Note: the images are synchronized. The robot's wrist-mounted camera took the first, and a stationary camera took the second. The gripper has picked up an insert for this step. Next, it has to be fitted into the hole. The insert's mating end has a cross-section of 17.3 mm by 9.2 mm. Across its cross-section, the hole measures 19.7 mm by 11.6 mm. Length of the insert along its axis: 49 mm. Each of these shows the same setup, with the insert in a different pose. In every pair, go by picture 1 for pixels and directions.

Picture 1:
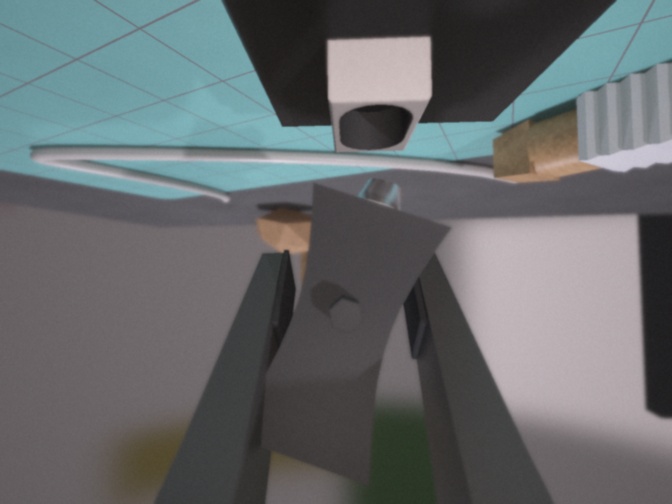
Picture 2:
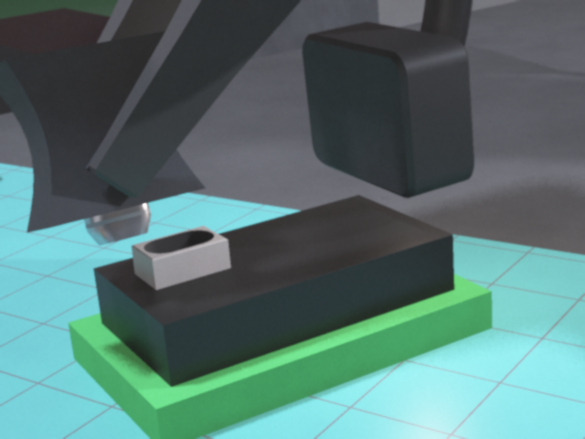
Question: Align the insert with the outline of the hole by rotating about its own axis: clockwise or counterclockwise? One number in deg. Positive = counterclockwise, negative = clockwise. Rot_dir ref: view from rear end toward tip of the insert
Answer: 0
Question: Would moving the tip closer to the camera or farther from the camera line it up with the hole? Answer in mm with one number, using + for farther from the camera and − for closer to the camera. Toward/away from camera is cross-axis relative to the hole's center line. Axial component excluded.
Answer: -16.8
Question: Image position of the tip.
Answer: [383, 187]
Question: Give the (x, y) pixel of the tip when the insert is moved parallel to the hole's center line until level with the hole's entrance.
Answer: [382, 160]
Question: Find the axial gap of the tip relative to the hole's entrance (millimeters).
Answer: 6.1 mm

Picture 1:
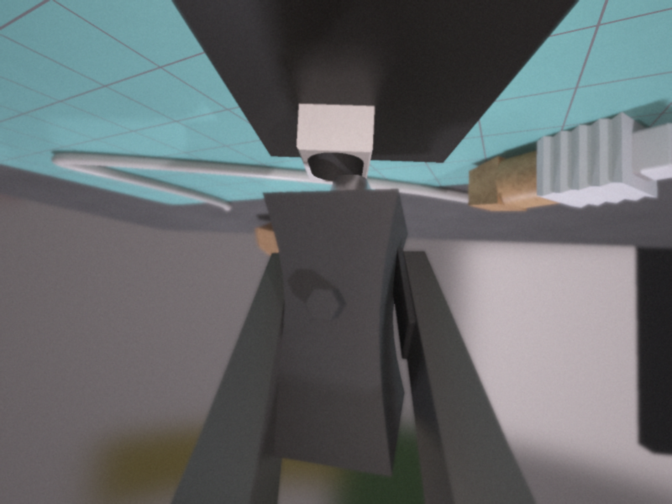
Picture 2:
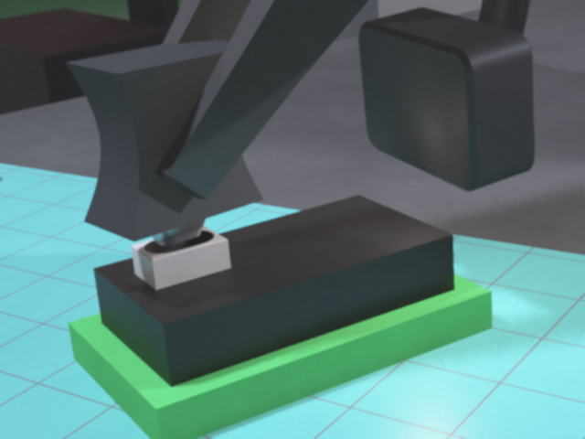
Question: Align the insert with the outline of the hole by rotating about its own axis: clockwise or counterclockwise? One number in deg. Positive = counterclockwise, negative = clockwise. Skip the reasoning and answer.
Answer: -12
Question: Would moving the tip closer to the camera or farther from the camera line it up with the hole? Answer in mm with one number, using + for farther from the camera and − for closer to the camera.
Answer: -1.8
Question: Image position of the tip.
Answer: [353, 184]
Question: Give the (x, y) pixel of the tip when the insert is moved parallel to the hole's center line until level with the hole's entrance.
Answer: [354, 172]
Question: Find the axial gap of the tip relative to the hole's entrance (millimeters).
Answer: 2.8 mm

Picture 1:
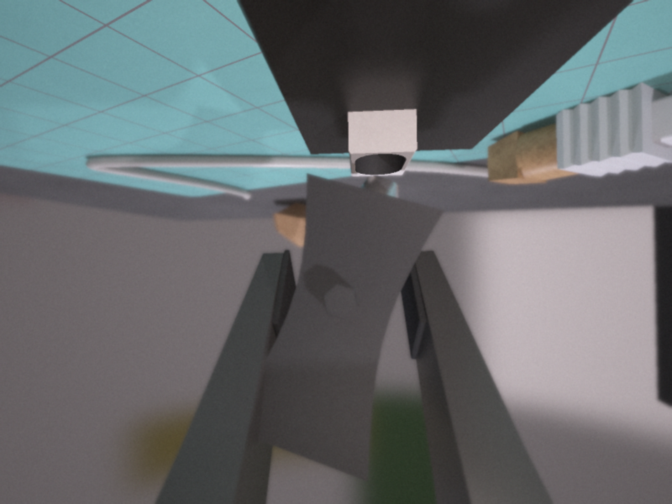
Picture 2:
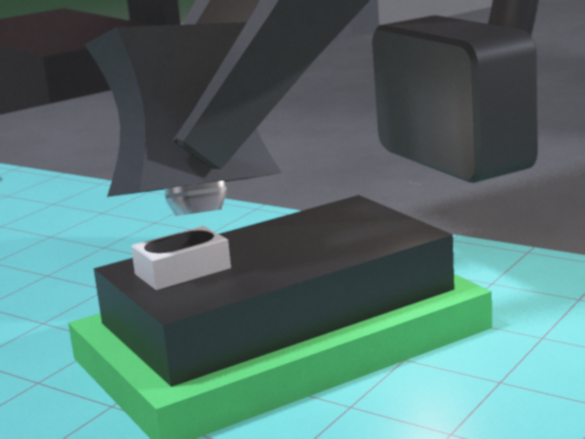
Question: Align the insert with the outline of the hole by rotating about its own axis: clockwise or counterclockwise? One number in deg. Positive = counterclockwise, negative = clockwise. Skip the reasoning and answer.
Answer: -2
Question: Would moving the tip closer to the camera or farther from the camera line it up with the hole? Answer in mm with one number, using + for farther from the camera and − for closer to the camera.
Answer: 6.6
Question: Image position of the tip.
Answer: [381, 187]
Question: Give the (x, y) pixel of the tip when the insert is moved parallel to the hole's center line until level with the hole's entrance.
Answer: [381, 157]
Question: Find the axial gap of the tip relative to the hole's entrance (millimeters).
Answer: 6.6 mm

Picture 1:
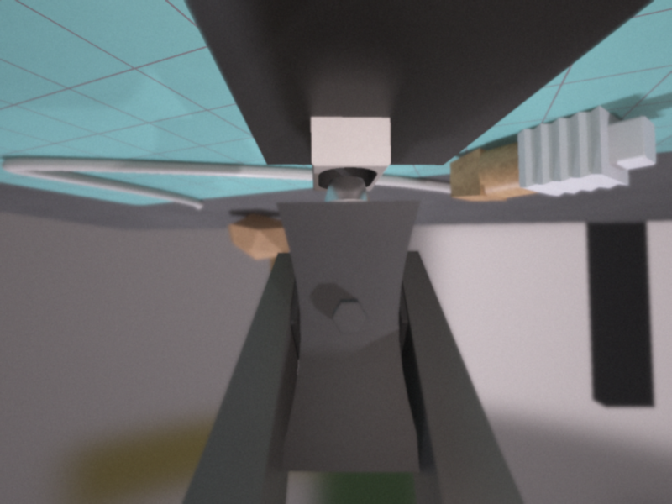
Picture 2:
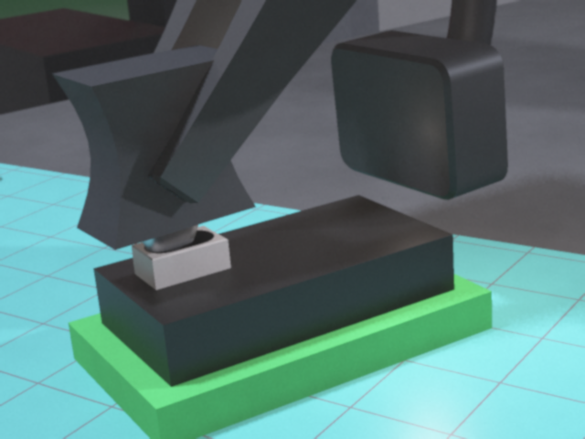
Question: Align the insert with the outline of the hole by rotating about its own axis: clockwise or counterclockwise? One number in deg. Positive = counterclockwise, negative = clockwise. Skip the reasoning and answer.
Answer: -5
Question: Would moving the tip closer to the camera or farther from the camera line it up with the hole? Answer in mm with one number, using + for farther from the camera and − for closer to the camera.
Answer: -2.8
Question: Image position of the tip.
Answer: [346, 184]
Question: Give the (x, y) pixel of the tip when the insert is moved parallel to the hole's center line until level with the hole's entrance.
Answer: [346, 183]
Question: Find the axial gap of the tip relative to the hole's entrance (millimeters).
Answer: 0.1 mm

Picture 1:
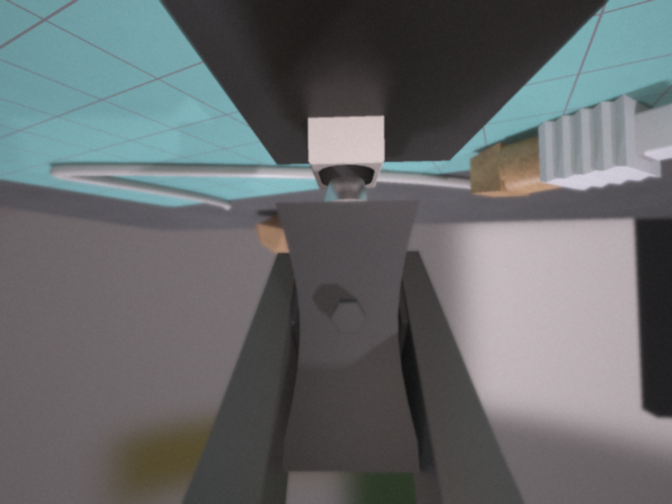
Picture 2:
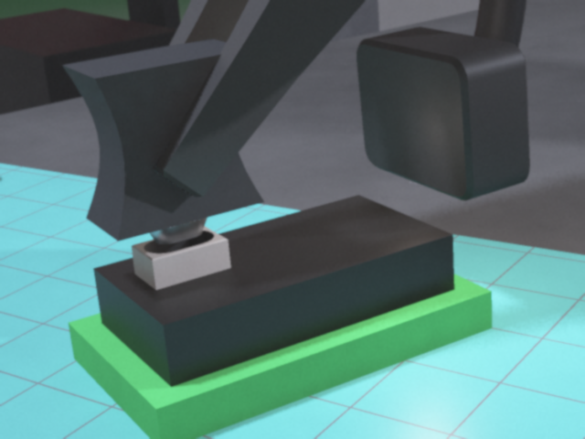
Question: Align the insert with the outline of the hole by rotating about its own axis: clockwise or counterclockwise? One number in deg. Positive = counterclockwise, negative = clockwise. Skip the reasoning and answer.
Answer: 0
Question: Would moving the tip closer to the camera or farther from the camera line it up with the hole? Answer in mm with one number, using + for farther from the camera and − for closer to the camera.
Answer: 0.0
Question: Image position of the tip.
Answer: [346, 184]
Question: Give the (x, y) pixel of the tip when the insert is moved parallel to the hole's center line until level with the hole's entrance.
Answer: [346, 177]
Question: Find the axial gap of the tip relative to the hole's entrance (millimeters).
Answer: 1.4 mm

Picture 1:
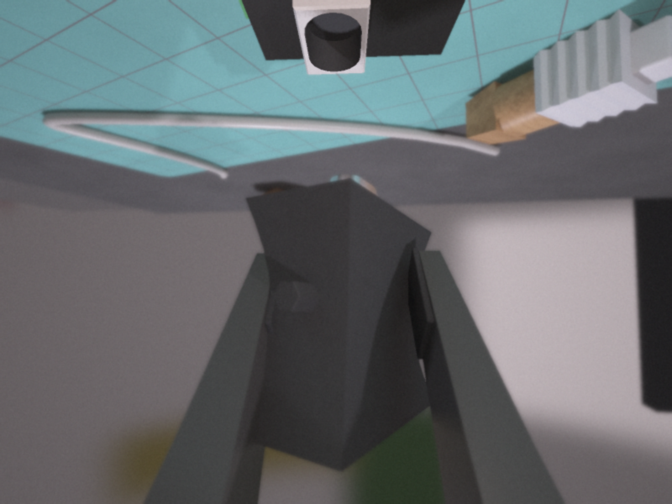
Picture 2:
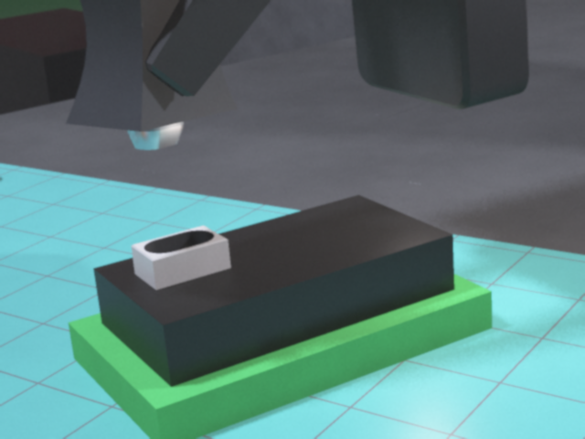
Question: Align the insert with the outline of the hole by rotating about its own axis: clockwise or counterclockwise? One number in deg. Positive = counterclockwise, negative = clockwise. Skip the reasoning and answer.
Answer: -30
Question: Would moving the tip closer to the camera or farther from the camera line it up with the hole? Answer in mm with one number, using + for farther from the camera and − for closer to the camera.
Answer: -4.6
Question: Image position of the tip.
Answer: [353, 184]
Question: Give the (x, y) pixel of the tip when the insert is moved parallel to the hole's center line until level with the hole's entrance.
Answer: [352, 58]
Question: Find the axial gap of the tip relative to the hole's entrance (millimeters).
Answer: 28.7 mm
